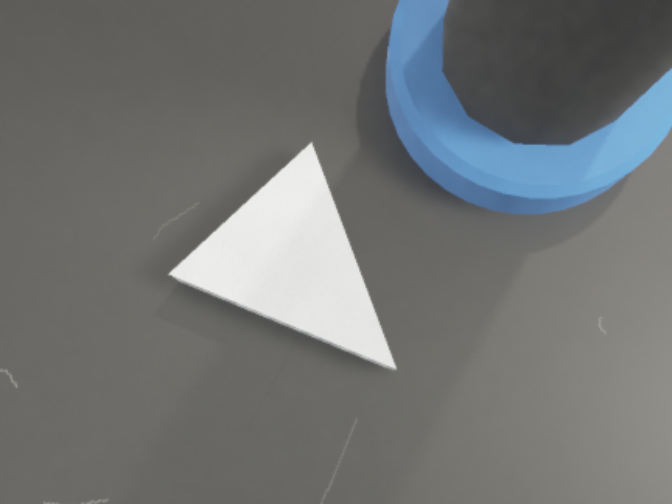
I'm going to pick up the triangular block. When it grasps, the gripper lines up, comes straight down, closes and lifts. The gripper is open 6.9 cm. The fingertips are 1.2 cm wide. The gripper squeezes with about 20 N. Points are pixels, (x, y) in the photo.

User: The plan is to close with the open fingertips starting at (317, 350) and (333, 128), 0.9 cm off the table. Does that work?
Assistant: Yes.
